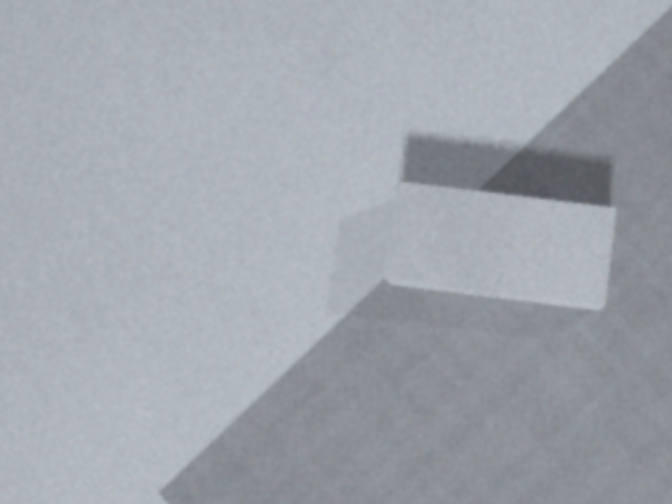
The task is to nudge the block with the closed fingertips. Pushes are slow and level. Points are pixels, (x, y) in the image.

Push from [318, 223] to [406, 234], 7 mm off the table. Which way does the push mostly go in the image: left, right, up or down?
right

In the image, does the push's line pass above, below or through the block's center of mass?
Through it

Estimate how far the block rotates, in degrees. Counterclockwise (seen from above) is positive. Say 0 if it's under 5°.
0
